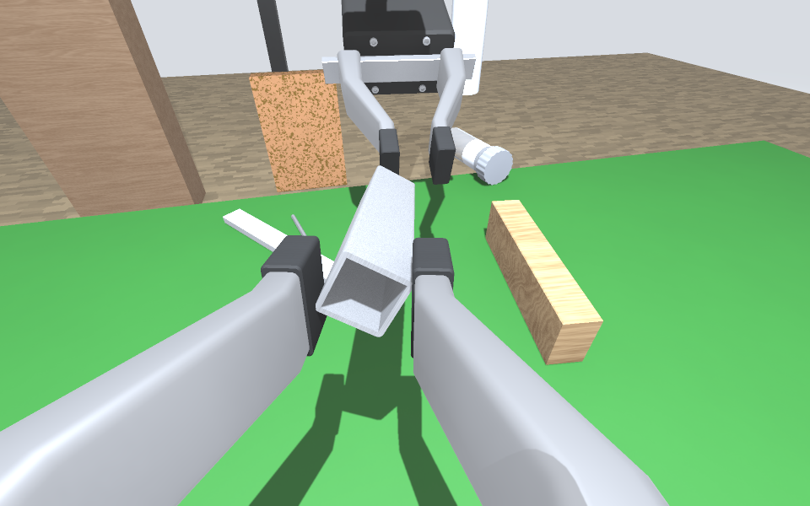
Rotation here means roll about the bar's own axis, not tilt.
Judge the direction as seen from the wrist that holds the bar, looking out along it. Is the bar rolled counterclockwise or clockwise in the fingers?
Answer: clockwise
